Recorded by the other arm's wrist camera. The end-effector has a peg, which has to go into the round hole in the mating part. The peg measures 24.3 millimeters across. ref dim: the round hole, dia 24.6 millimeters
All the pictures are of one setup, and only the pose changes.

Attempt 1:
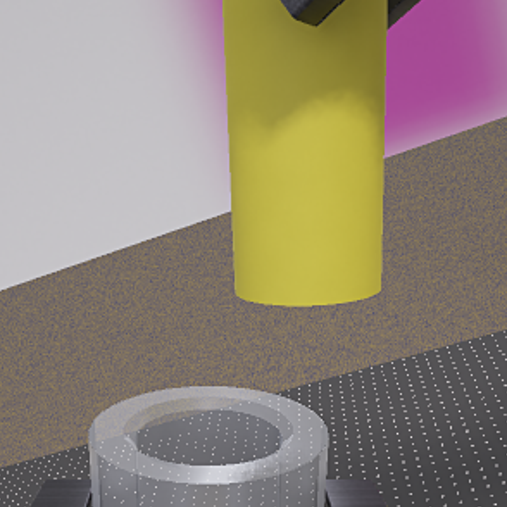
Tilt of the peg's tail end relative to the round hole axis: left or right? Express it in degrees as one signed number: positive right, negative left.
-3
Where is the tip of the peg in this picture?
(307, 289)
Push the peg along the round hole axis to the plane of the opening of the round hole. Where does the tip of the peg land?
(301, 405)
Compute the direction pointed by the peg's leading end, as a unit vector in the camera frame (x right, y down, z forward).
[0.06, 0.94, 0.33]

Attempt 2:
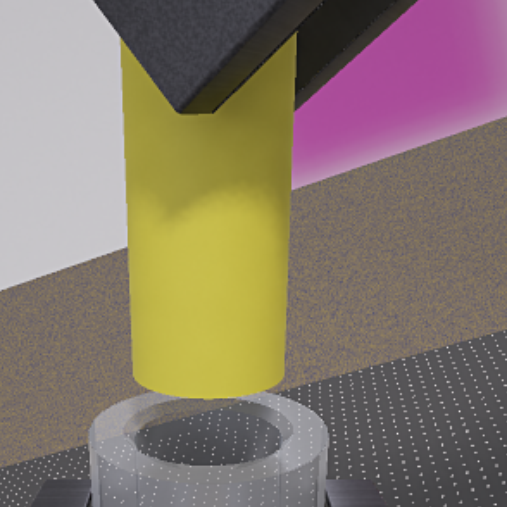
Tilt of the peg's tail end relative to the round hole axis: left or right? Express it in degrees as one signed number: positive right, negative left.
0
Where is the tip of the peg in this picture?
(208, 371)
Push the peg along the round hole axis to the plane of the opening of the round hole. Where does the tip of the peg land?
(208, 427)
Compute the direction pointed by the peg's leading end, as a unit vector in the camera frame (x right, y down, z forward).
[0.00, 0.94, 0.35]

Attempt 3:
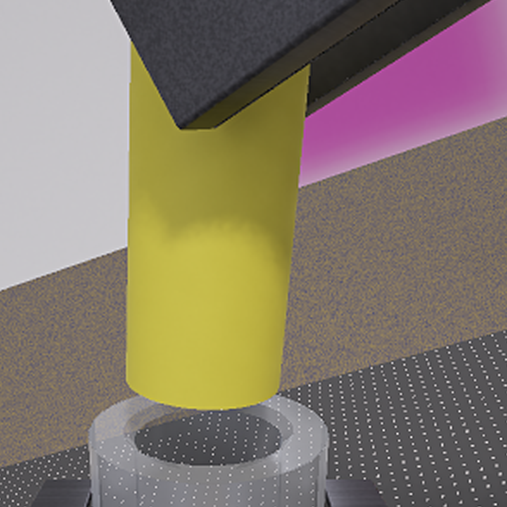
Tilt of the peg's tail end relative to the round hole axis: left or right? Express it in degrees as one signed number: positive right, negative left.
3
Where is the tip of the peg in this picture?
(202, 378)
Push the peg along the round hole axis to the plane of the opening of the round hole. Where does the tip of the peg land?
(203, 432)
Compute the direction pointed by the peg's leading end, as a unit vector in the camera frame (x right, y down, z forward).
[-0.05, 0.93, 0.37]

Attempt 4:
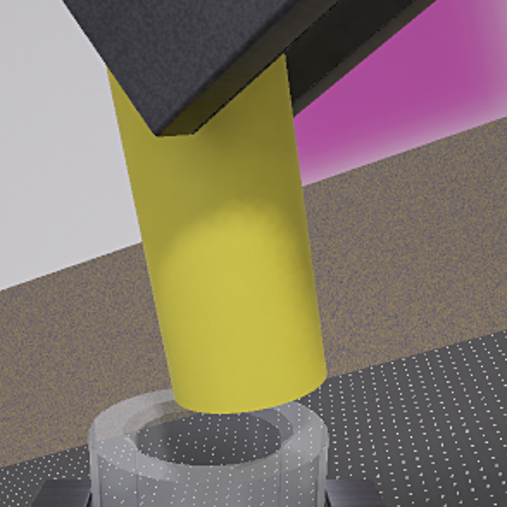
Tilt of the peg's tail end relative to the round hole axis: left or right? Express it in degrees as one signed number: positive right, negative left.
-10
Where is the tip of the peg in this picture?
(249, 382)
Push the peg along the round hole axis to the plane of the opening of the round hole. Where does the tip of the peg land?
(248, 434)
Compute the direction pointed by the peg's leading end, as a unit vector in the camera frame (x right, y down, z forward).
[0.18, 0.93, 0.33]
